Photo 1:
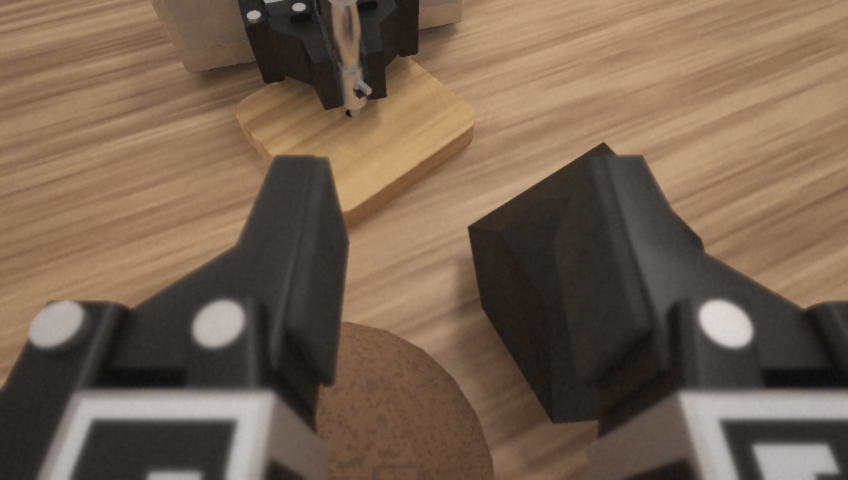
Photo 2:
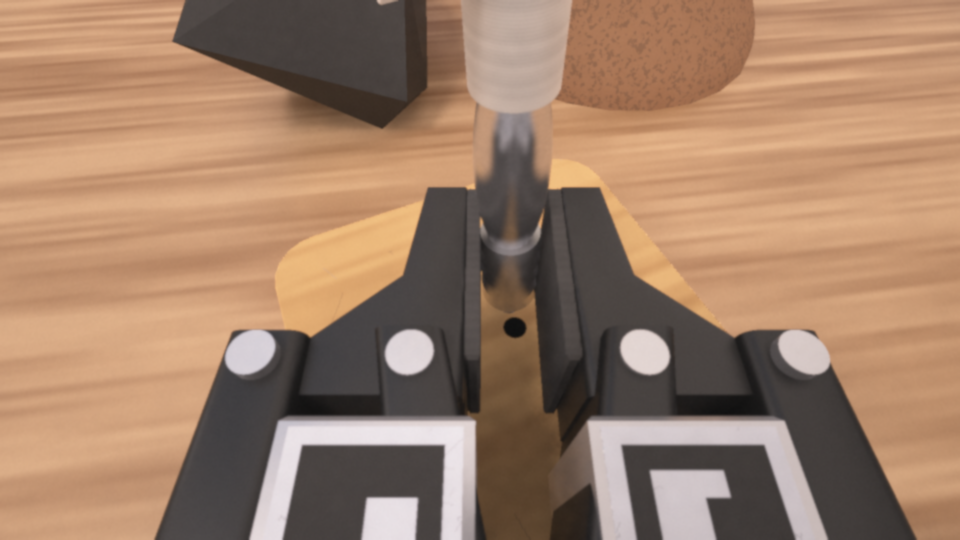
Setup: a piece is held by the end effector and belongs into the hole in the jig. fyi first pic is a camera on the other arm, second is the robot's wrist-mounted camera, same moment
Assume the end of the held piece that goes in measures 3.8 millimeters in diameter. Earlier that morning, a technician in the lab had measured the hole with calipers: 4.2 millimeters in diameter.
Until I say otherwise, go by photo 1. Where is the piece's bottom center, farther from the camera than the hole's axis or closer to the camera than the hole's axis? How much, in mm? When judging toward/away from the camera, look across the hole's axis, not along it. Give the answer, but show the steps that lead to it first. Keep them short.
Photo 1: bottom at (355,113), hole at (350,112)
Photo 2: bottom at (508,304), hole at (514,327)
Let g be the gap along the axis, d the offset away from photo 1's camera, and s the offset to the right in photo 1
s ≈ 1.5 mm
In photo 1 it looks -0.4 mm out along the axis: 0.71 g + 0.7 d = -0.4
In photo 2 it looks 3.9 mm out along the axis: 0.45 g - 0.89 d - 0.05 s = 3.9
Solving: g = 2.6 mm, d = -3.2 mm
Answer: closer, 3.2 mm
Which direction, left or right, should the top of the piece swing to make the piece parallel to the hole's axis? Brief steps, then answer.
Bottom at (355,113)
30 mm back along its center line: (347,42)
If it were straight, that would be at (344,44)
The difference has a component of 3.7 px right
At about 3.16 px/mm, that's 3.7 / 3.16 = 1.2 mm
Its top leans asin(1.2 / 30) = 2° that way, so its bottom points left
Answer: left
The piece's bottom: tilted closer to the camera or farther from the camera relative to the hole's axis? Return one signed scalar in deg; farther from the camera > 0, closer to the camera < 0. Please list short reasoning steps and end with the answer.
Bottom at (355,113)
30 mm back along its center line: (347,42)
If it were straight, that would be at (344,44)
The difference has a component of 1.8 px farther from the camera
At about 2.07 px/mm, that's 1.8 / 2.07 = 0.9 mm
Its top leans asin(0.9 / 30) = 2° that way, so its bottom points closer to the camera
Answer: -2
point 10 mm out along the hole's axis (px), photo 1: (347,92)
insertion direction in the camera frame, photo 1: [-0.02, 0.49, 0.87]
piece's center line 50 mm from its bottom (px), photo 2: (515,26)
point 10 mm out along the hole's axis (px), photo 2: (519,299)
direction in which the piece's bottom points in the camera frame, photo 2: [0.04, 0.53, 0.85]
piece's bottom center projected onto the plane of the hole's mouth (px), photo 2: (507,311)
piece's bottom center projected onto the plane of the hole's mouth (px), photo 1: (355,118)
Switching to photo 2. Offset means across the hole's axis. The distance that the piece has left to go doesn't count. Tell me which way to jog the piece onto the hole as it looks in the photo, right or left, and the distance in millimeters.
Right, 1.6 millimeters
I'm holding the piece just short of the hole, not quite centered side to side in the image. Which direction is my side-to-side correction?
Rightward.
